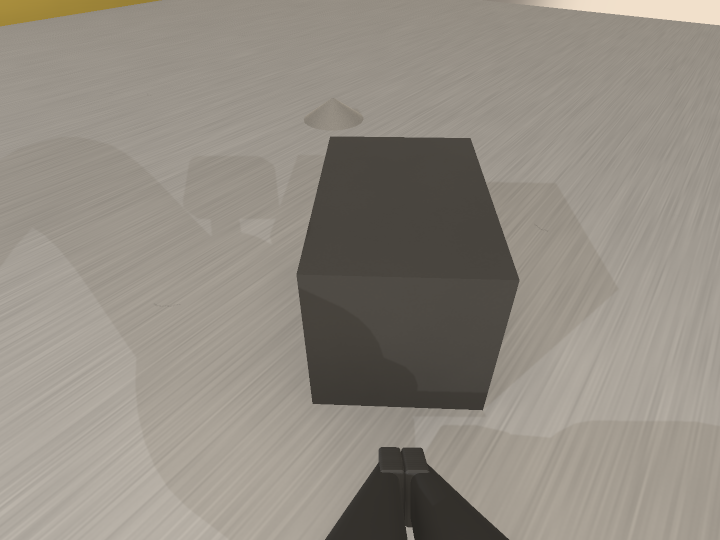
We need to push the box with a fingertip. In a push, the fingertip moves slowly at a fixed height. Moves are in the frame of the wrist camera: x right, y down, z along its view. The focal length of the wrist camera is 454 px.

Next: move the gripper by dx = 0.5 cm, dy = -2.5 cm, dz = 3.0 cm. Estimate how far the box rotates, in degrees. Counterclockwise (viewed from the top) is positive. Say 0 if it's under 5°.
0

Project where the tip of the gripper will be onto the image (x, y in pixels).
[407, 365]

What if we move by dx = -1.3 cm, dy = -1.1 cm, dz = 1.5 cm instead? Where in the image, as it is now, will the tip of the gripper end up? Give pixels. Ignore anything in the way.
[355, 417]
